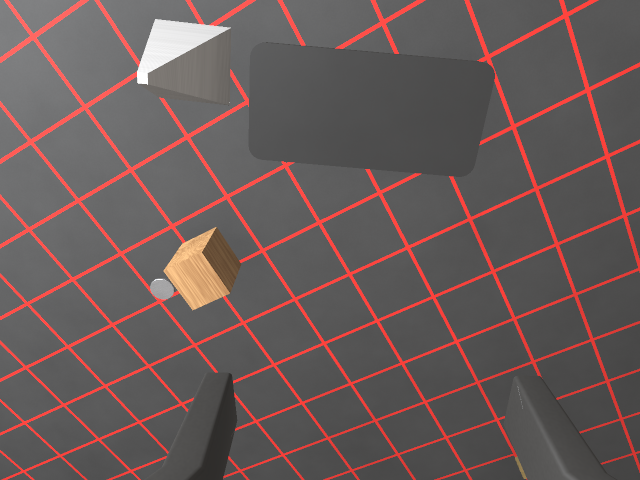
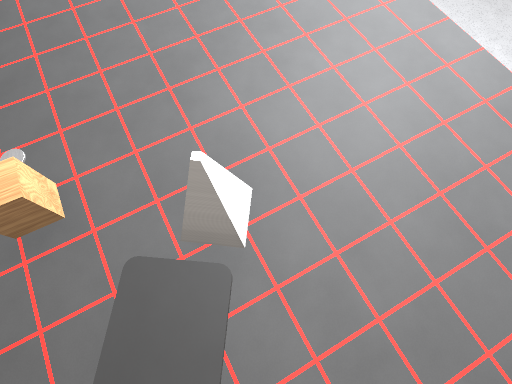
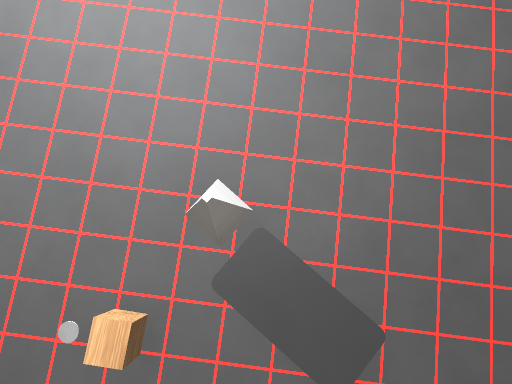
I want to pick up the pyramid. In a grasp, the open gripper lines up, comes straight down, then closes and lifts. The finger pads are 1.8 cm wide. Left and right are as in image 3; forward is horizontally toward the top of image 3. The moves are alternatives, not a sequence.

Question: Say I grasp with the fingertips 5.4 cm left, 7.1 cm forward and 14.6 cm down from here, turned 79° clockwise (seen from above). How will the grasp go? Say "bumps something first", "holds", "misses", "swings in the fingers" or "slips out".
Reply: bumps something first

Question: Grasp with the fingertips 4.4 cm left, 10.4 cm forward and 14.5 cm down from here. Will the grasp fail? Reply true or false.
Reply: false

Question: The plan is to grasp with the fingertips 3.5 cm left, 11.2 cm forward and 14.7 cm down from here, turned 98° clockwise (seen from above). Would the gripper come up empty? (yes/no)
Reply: no

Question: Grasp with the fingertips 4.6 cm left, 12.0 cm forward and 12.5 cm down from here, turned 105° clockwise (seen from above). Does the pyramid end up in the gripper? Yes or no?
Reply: No

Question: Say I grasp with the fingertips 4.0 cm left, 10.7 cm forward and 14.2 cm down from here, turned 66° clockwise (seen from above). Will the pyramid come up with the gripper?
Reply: Yes

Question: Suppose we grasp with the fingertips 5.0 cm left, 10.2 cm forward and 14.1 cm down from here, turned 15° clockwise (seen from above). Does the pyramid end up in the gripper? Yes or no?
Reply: No
